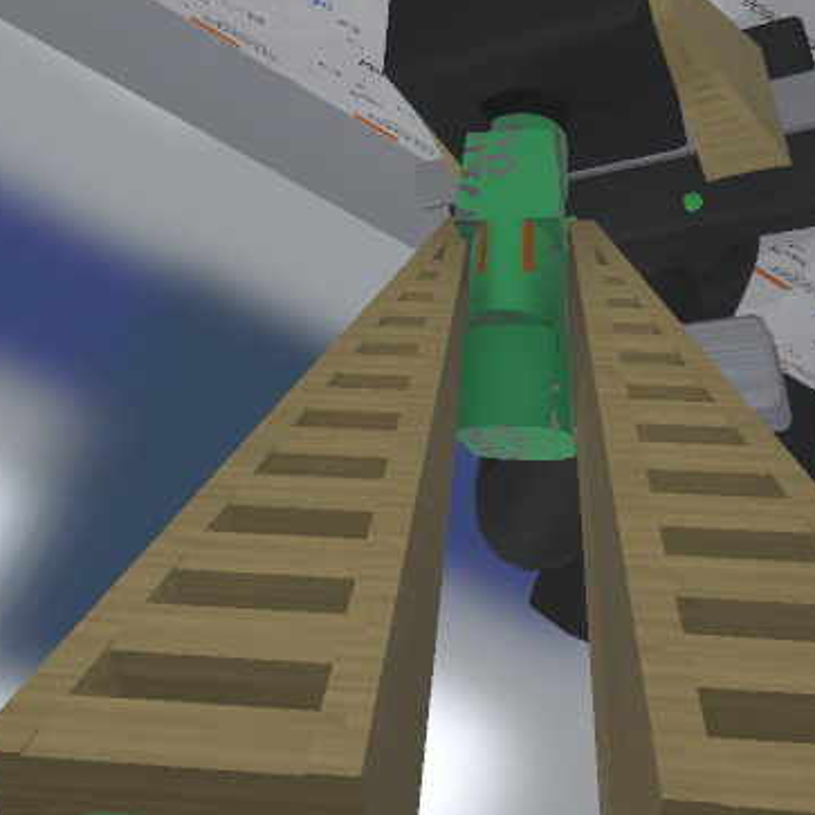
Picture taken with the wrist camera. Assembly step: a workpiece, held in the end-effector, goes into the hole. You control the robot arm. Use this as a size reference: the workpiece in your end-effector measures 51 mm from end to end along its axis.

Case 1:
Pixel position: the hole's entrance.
(520, 119)

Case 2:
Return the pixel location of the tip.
(521, 137)

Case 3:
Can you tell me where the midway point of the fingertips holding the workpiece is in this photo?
(520, 248)

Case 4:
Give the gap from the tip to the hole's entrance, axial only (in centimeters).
0.39 cm

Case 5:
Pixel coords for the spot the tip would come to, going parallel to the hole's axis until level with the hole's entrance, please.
(520, 119)

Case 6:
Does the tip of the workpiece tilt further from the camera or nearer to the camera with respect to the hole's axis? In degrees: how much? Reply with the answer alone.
Nearer, 1 deg

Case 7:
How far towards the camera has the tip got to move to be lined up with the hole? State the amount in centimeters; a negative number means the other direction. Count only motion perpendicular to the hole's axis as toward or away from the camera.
0.00

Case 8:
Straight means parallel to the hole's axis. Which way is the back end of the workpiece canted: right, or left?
It's canted left.

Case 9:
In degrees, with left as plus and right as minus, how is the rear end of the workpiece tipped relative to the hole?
+3°

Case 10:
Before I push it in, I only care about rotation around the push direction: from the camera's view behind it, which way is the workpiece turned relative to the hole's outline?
Clockwise

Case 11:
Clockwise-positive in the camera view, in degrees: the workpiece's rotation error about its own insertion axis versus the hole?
13°
